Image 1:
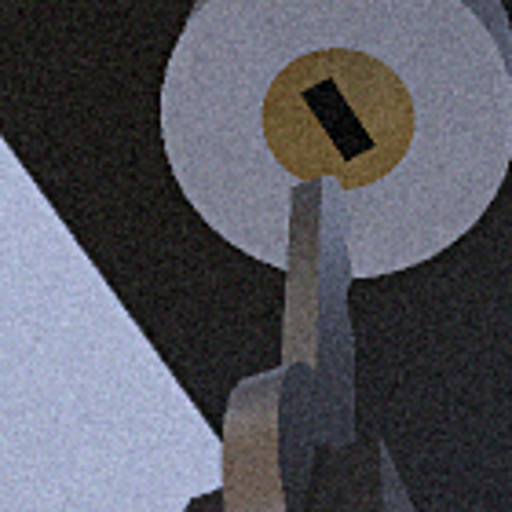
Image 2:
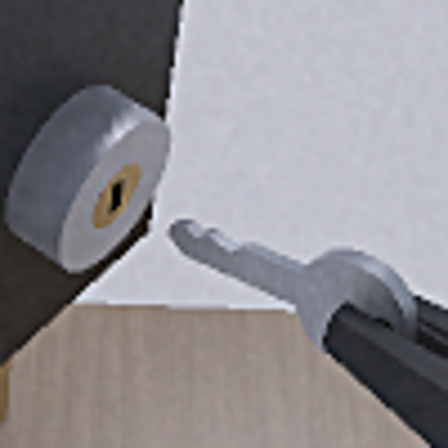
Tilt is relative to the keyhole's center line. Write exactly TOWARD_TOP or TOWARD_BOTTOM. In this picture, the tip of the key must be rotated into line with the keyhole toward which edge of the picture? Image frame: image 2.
TOWARD_TOP
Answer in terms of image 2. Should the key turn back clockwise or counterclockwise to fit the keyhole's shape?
counterclockwise
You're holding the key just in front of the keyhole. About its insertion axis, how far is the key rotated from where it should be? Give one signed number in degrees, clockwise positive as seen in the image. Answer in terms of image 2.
+9°
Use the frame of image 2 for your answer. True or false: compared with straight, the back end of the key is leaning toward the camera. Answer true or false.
true
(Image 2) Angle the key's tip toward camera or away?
toward
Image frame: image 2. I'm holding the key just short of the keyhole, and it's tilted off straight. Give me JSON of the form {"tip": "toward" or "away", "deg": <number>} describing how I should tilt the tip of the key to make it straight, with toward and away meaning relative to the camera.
{"tip": "toward", "deg": 8}
